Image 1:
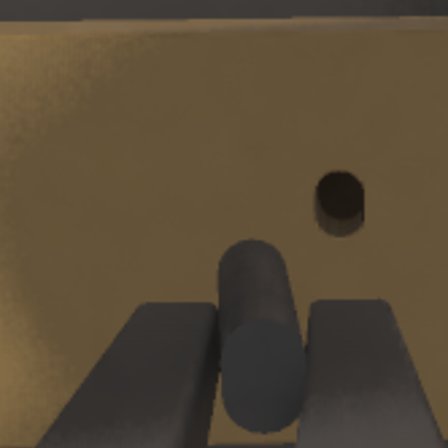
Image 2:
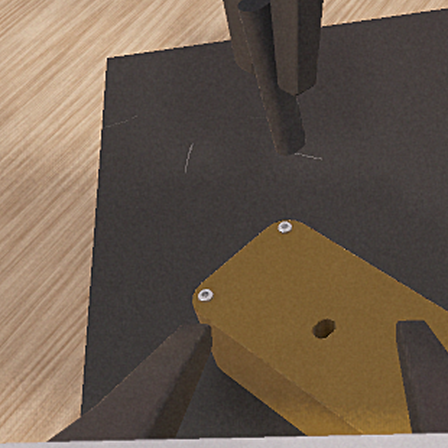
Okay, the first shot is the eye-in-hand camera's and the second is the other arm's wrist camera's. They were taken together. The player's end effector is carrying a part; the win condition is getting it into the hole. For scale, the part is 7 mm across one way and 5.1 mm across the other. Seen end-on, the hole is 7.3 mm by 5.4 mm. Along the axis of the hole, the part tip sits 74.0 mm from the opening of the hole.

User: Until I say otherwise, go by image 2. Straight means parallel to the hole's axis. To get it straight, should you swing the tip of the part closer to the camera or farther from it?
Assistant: farther
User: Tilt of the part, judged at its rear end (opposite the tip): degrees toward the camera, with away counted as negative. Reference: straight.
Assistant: -4°
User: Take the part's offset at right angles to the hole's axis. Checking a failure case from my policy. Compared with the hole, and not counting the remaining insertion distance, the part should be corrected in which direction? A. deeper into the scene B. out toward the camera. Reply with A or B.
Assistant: A
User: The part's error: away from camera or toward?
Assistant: Toward the camera.
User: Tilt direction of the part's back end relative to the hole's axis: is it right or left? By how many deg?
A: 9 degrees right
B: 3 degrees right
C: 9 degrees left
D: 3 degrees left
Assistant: D
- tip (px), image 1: (252, 286)
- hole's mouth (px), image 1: (339, 204)
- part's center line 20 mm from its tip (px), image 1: (259, 338)
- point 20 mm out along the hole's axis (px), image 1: (336, 230)
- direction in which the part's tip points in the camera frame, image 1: [-0.11, -0.16, 0.98]
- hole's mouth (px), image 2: (324, 328)
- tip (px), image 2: (291, 145)
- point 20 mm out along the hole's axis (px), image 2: (315, 284)
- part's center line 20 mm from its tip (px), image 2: (270, 60)
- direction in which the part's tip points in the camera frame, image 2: [0.11, 0.64, 0.76]
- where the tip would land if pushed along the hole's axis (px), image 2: (328, 345)
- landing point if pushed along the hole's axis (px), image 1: (291, 171)
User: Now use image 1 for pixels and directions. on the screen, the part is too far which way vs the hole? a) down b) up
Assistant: b
